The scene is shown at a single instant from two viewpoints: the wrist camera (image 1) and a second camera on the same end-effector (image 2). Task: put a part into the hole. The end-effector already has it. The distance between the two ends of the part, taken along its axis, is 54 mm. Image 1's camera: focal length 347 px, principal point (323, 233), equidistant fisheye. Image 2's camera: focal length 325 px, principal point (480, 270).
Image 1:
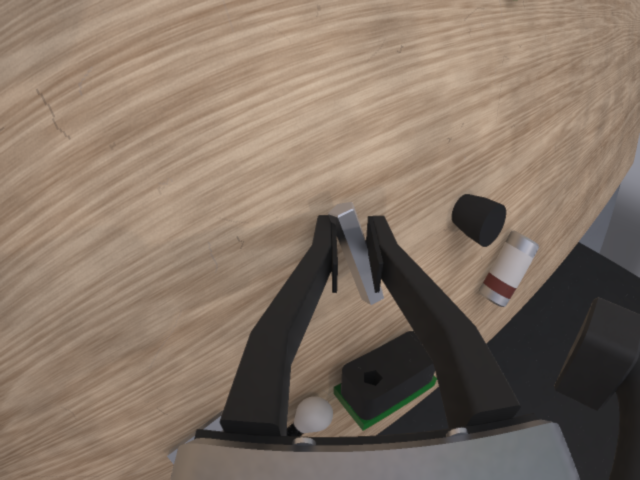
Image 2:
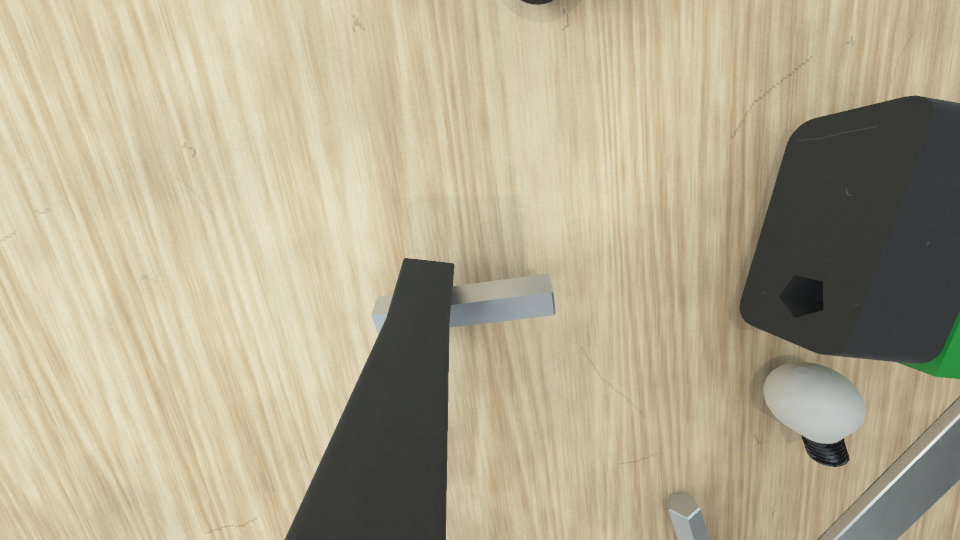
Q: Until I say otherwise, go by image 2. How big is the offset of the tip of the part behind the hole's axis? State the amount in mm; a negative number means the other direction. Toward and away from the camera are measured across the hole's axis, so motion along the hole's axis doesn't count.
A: 0.9

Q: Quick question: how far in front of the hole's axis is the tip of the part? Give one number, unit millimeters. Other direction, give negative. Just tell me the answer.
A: -0.9
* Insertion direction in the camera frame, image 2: [0.99, 0.11, 0.08]
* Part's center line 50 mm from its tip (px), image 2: (392, 314)
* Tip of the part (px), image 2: (552, 294)
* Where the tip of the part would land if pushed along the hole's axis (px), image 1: (363, 383)

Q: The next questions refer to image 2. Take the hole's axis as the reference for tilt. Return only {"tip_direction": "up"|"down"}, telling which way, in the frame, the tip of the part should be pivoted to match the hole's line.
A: {"tip_direction": "down"}

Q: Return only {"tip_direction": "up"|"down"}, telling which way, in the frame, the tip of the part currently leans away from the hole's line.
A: {"tip_direction": "up"}
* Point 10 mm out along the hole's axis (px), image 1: (373, 369)
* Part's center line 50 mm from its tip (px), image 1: (344, 216)

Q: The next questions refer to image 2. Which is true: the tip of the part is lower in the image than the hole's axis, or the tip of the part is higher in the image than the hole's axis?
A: Lower

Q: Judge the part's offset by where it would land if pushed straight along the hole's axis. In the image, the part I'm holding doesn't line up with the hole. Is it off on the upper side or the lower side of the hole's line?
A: lower
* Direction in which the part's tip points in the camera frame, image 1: [0.34, 0.81, 0.49]

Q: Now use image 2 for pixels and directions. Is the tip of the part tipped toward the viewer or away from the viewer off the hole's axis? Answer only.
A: Toward

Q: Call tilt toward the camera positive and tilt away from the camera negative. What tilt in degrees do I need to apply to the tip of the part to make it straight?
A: -13°
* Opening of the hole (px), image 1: (372, 377)
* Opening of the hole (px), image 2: (801, 296)
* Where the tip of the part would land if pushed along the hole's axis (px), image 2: (796, 321)
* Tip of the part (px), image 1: (373, 297)
